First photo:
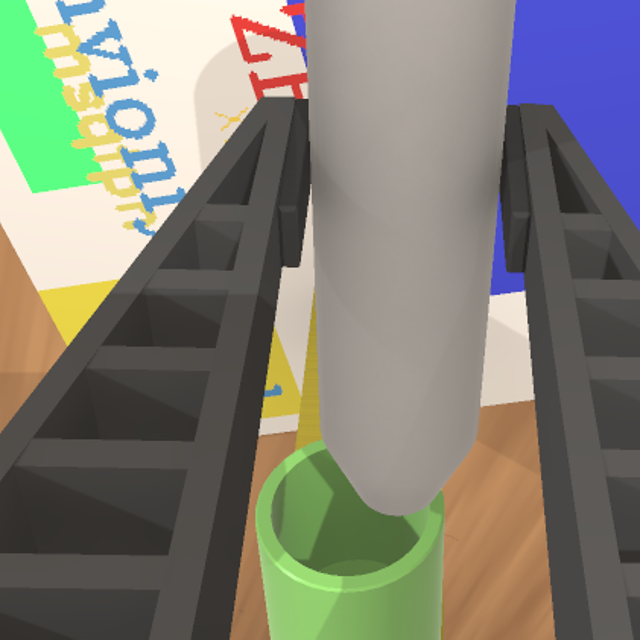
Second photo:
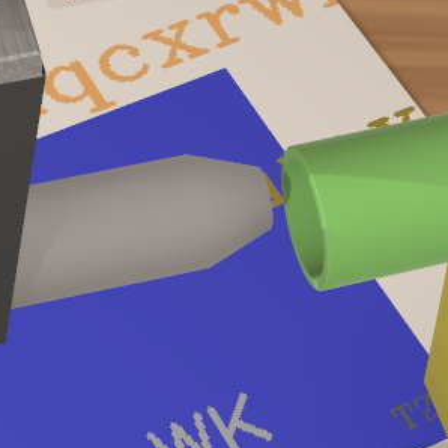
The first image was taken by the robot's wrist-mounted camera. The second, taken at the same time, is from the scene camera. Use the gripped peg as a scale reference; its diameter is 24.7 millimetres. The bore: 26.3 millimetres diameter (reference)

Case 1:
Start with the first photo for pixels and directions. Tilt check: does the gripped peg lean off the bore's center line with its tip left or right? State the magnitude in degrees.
Left, 1°

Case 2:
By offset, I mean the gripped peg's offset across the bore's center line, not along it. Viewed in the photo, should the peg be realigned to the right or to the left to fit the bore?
Left

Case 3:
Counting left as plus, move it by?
7.9 mm

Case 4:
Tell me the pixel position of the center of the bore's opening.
(350, 506)

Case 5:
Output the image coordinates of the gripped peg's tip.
(397, 481)

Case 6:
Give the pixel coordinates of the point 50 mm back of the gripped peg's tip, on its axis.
(403, 247)

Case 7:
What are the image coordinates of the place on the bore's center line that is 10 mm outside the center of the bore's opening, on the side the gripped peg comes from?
(348, 468)

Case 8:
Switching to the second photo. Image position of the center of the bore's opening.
(303, 219)

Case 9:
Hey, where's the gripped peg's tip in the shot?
(263, 198)

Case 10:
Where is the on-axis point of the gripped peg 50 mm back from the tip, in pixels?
(35, 244)

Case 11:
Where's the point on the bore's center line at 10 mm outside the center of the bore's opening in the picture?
(258, 228)

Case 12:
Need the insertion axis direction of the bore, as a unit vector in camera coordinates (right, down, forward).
[0.96, -0.21, 0.18]

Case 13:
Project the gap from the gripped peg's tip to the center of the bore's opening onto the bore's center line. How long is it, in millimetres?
6.4 mm

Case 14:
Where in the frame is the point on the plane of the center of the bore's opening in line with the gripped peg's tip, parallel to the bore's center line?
(292, 191)

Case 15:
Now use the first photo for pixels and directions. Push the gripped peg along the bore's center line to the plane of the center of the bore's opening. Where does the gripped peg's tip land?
(397, 505)

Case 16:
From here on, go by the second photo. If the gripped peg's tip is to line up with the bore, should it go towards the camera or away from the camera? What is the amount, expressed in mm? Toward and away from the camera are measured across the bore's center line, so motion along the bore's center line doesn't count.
Towards, 4.9 mm
